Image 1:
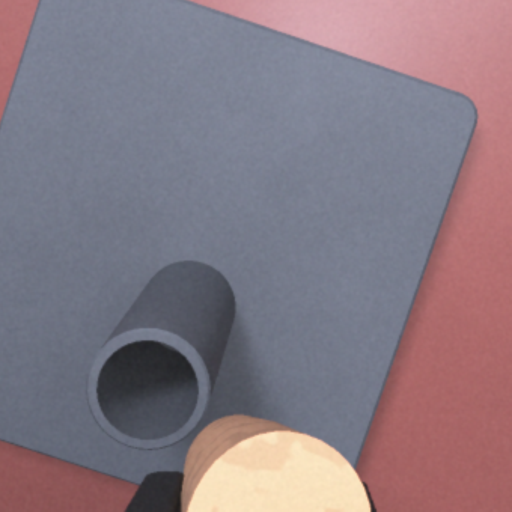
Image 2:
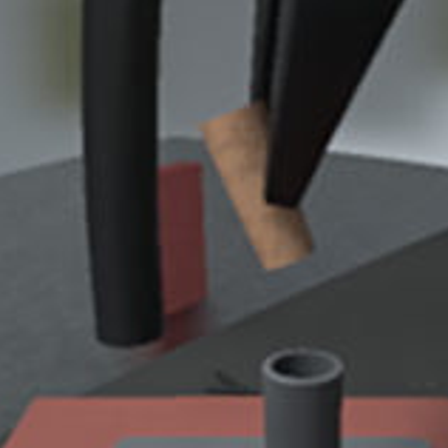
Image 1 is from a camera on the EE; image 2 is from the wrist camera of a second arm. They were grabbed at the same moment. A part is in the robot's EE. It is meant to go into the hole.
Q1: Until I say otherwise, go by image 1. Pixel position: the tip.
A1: (236, 470)
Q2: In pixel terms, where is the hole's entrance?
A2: (147, 390)
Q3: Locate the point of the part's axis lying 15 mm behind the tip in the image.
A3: (249, 489)
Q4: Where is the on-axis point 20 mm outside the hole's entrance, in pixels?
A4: (117, 450)
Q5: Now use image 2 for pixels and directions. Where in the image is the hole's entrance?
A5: (302, 365)
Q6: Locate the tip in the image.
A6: (289, 258)
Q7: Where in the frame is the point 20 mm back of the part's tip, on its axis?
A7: (259, 182)
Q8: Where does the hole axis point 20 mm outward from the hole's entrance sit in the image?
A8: (303, 285)
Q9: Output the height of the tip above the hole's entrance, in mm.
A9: 22.0
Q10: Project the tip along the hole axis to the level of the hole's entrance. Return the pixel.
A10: (290, 340)
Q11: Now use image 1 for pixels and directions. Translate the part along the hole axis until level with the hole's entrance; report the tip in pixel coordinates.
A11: (249, 400)
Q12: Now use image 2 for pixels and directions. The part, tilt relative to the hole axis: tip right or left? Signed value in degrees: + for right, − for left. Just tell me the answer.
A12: 21
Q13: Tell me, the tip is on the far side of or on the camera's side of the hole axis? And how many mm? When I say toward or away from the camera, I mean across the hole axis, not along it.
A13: 15.5 mm to the far side
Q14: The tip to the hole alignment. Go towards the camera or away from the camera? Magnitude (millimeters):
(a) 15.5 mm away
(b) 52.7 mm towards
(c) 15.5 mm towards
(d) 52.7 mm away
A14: c
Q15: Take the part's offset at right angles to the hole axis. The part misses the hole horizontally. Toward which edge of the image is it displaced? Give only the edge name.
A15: left
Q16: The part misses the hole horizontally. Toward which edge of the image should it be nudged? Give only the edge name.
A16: right
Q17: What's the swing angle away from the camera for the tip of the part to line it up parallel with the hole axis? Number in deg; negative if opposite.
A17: 5
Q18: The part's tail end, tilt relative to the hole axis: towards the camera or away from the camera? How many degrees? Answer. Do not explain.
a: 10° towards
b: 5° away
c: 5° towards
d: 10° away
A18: b
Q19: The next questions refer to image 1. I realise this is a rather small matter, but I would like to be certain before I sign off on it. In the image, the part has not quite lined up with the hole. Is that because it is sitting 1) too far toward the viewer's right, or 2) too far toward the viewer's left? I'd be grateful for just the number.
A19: 1
